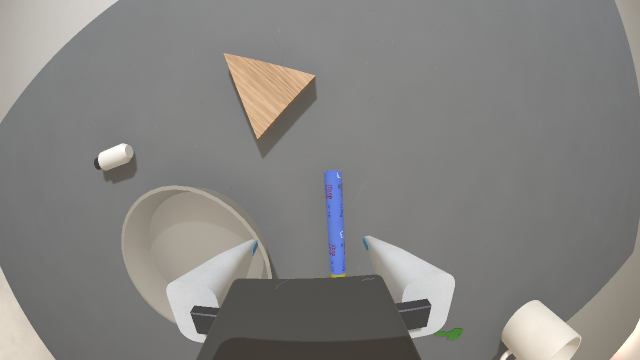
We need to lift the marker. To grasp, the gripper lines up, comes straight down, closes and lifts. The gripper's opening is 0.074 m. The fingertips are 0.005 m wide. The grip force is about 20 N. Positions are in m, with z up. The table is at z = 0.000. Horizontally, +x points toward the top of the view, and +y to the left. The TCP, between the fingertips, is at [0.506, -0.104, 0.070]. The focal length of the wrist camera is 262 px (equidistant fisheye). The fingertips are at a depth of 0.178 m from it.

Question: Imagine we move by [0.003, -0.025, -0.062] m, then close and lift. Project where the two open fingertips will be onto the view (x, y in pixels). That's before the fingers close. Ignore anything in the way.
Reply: [296, 212] and [376, 209]

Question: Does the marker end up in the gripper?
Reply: Yes

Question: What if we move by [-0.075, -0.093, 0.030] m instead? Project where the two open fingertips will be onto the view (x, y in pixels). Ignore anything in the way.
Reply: [387, 344] and [471, 326]
